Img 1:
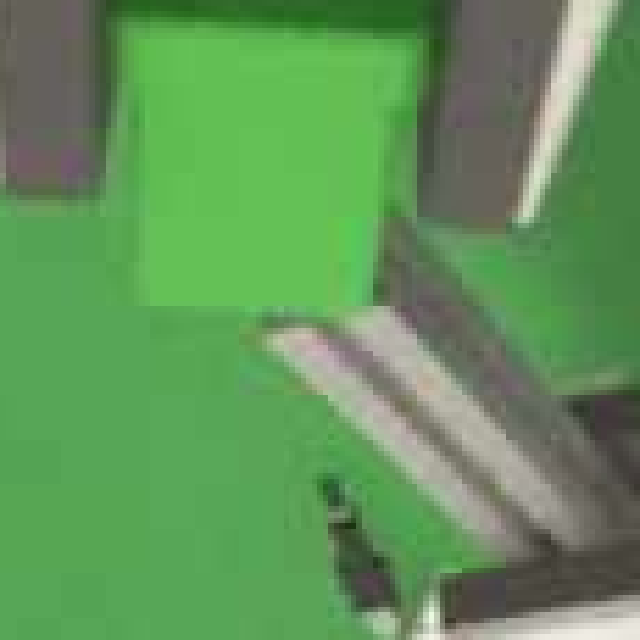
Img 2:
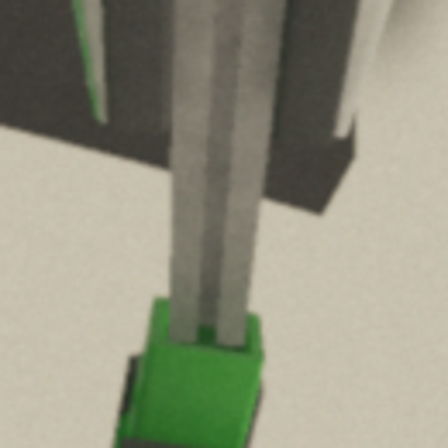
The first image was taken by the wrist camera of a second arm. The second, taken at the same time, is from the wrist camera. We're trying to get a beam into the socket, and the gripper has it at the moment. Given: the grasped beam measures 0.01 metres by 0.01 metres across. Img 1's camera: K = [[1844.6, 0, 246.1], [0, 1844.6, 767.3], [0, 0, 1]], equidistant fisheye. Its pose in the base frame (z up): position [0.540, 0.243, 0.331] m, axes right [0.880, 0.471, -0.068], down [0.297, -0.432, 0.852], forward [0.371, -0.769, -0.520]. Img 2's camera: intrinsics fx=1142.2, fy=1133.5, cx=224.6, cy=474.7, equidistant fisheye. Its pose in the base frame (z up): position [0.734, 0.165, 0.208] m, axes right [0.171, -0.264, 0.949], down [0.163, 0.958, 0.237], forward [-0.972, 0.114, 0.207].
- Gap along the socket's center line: 4.6 mm
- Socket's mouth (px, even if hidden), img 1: (257, 224)
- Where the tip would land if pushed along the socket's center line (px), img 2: (201, 341)
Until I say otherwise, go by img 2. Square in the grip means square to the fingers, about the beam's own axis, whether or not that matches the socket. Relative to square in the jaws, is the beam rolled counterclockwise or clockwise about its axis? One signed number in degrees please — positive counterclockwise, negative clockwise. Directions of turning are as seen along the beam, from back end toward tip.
0
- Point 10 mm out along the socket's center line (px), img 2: (222, 263)
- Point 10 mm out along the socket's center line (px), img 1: (251, 313)
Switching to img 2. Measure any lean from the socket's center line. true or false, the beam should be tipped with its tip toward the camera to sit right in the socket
true
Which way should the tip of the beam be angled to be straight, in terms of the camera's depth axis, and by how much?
Toward the camera, 32°
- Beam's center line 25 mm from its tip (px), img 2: (216, 196)
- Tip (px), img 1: (321, 262)
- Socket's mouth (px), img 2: (207, 327)
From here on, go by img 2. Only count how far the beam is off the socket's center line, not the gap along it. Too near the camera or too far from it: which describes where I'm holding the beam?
Too near the camera.
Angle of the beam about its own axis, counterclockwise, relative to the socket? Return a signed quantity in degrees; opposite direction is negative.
0
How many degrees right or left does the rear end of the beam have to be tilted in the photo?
5° right.
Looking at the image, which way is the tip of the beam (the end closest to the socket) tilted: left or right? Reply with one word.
right
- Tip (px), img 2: (208, 312)
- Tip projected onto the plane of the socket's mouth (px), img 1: (326, 220)
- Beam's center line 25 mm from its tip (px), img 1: (459, 407)
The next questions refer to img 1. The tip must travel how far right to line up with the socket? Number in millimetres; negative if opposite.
-4.8
